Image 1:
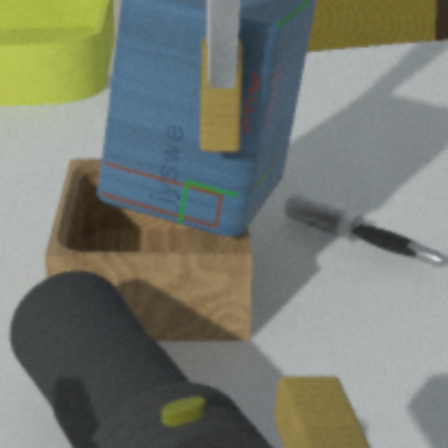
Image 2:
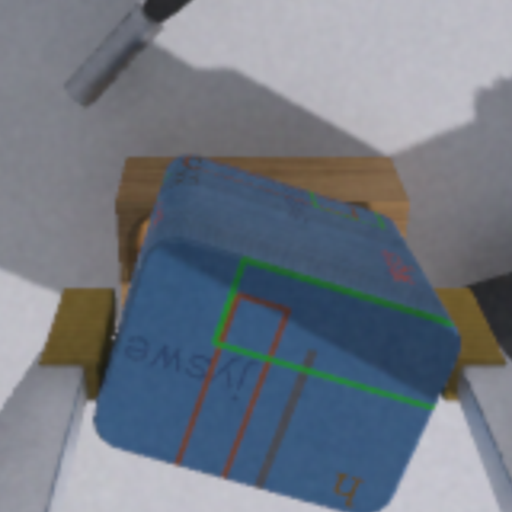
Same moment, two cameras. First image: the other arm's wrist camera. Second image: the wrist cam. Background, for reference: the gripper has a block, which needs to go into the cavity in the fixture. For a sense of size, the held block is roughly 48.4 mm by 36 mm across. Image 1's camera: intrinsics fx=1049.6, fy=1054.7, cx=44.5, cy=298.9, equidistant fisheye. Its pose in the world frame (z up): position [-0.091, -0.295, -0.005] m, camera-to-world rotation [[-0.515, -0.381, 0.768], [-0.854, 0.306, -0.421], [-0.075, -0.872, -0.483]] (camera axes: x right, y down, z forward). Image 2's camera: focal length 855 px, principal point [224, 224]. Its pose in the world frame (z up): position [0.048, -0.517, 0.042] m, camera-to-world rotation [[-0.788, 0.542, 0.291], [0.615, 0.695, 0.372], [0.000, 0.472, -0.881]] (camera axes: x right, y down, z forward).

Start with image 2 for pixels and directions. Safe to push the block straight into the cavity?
Not yet. Swing the block's back end 10° away from the viewer, pivoting on its leading end. Turn it 18° anticlockwise, as seen from its back end. Shift the block 10.8 mm away from the viewer. Then push it straight in.

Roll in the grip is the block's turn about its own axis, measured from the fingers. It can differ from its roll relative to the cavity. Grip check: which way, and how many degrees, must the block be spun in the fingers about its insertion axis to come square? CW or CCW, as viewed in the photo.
CCW 18°
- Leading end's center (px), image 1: [194, 185]
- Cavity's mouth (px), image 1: [151, 201]
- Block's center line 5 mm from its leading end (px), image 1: [198, 166]
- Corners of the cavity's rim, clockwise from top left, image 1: [81, 163], [226, 161], [235, 246], [62, 248]
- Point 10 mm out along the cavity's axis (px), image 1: [150, 163]
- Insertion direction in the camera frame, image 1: [0.07, 0.87, 0.48]
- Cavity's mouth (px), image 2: [260, 299]
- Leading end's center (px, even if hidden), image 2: [261, 265]
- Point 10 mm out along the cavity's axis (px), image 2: [262, 326]
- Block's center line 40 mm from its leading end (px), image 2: [271, 357]
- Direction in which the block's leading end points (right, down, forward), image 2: [0.00, -0.32, 0.95]
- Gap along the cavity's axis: 4.0 mm
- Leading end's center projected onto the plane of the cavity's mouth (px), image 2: [260, 255]
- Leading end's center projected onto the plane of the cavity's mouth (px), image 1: [195, 200]
